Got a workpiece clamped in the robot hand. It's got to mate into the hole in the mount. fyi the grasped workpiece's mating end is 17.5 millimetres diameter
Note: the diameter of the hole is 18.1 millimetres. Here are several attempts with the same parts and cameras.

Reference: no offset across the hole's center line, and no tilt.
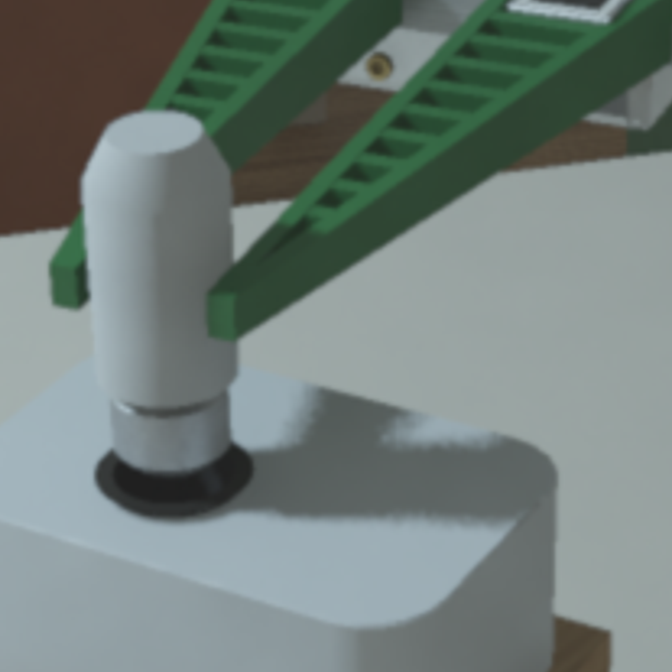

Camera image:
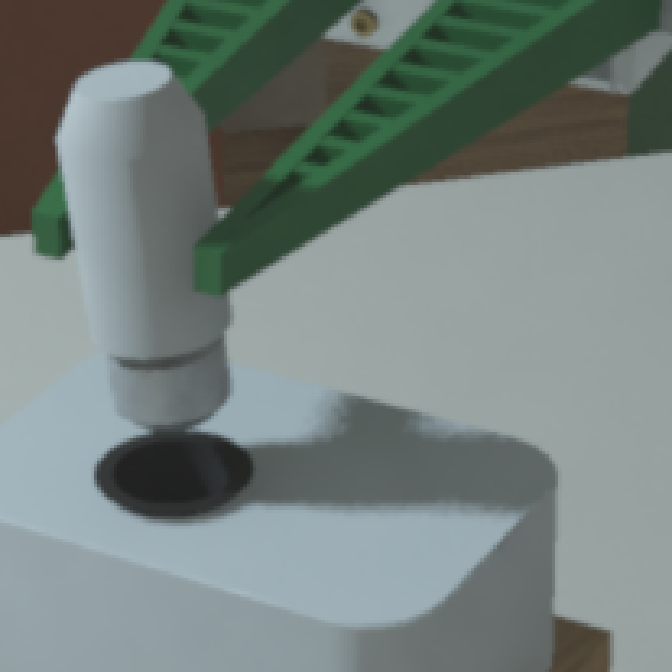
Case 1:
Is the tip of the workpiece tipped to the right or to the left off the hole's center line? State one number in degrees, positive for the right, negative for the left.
+5
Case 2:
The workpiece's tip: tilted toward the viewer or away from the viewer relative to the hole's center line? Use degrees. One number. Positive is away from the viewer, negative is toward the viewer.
-3
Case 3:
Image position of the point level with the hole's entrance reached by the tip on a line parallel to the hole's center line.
[178, 464]

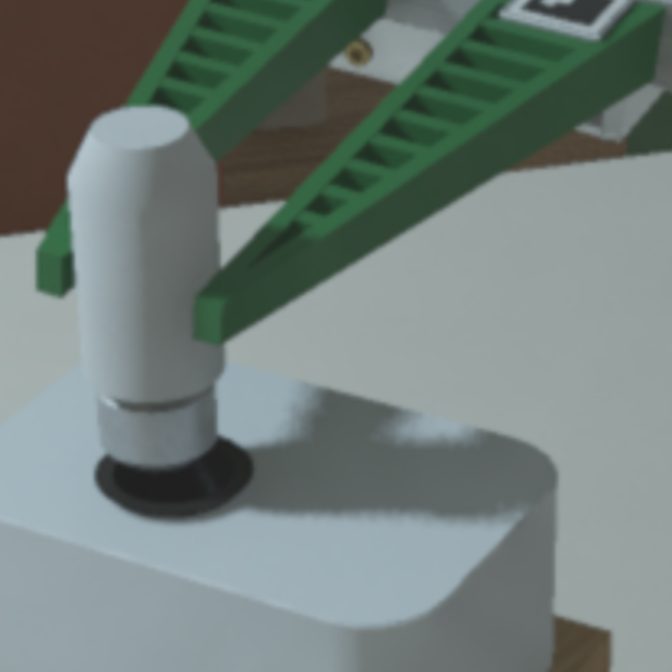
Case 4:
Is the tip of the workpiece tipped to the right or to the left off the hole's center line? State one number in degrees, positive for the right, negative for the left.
0
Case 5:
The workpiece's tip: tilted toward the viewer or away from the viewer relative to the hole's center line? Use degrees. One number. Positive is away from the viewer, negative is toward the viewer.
0
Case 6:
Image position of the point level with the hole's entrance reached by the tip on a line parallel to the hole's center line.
[160, 468]

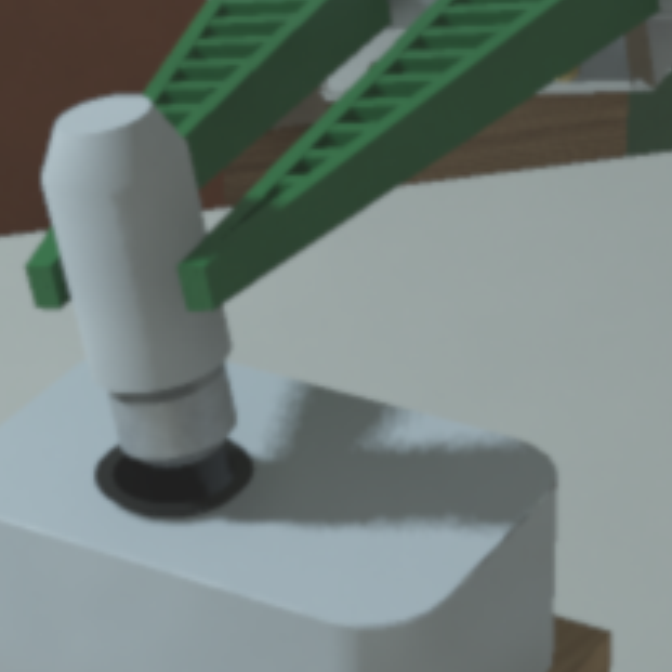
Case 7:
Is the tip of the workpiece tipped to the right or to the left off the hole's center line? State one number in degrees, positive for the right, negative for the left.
+9
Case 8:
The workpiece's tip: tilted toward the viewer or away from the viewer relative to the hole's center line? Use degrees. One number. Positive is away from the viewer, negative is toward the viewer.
-5
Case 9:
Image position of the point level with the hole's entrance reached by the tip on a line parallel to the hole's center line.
[184, 482]

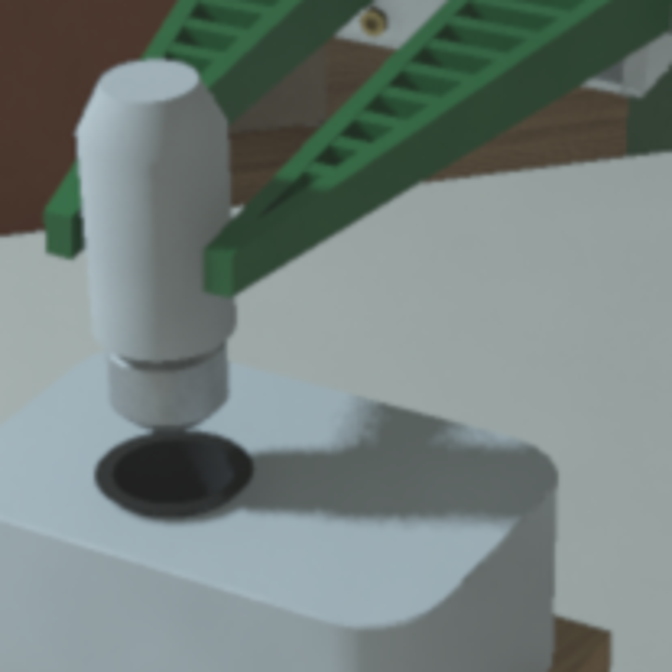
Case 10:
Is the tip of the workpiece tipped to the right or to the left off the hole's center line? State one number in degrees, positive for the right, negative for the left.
0
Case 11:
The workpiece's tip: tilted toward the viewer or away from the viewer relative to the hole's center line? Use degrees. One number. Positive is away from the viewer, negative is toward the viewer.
0
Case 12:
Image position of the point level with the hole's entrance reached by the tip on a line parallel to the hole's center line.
[173, 472]

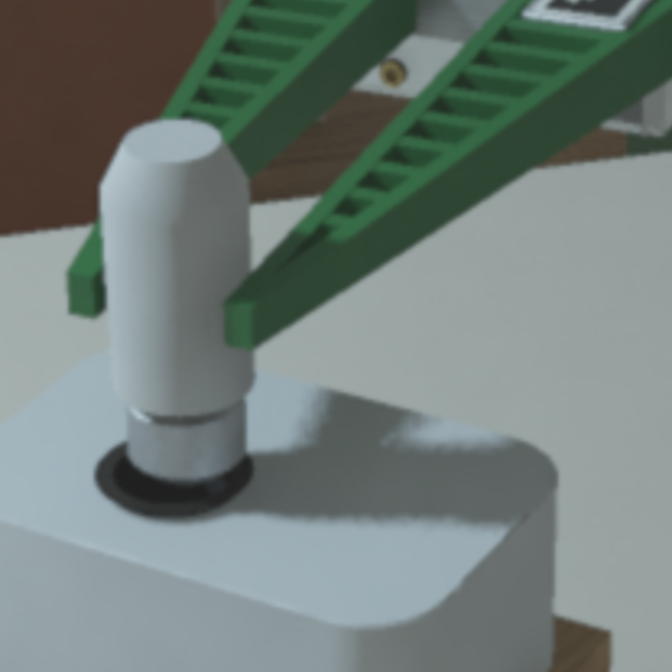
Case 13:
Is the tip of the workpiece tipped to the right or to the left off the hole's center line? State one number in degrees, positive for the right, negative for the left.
0
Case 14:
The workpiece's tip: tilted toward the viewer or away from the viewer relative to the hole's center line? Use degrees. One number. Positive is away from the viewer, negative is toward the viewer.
0
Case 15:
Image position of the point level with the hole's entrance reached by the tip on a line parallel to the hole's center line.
[189, 473]

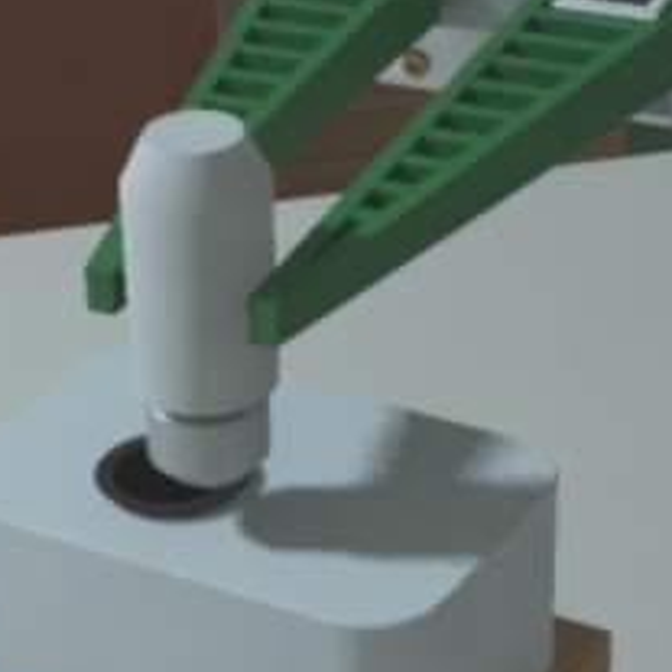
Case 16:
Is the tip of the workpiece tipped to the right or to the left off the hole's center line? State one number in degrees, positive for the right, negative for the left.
0
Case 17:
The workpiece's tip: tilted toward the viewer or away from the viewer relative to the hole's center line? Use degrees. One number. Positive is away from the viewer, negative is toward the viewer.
0
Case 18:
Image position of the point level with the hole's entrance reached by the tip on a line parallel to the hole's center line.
[213, 508]

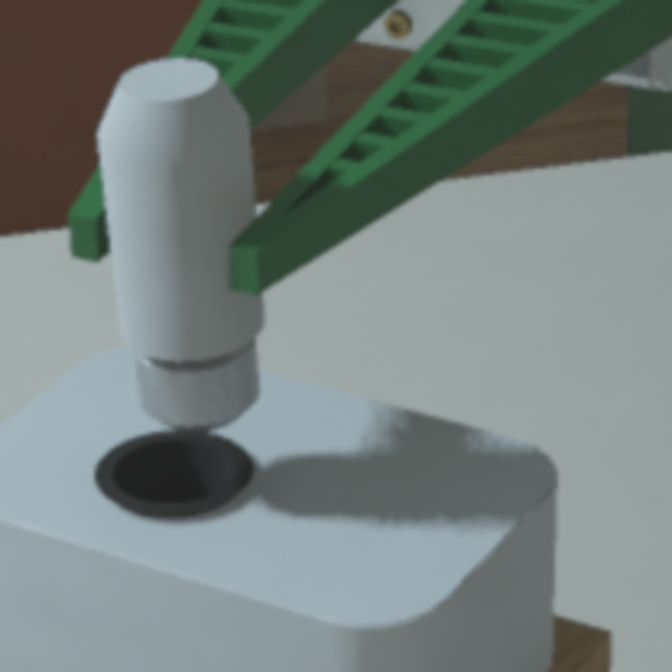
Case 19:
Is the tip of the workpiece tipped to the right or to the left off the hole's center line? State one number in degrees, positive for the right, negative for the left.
+2
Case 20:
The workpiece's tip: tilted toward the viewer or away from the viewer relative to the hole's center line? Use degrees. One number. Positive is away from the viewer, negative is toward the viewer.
0
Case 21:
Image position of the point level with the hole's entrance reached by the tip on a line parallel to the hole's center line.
[204, 476]
